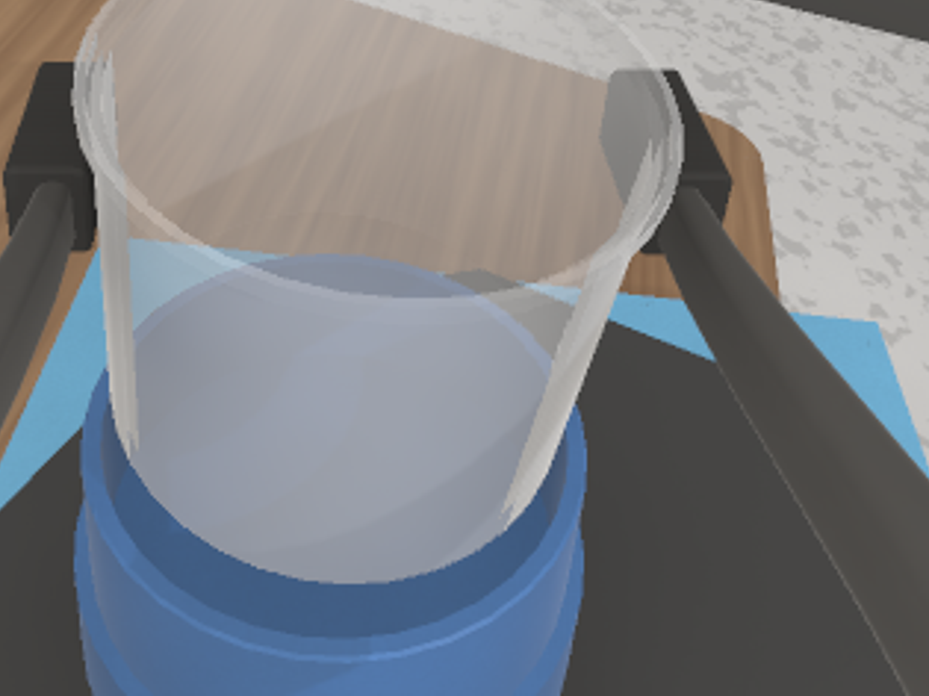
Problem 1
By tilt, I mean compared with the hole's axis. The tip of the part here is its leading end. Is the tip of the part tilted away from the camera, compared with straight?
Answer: Yes
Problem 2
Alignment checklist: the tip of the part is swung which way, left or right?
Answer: left
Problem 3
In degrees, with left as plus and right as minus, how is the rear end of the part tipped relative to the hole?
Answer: -3.8°
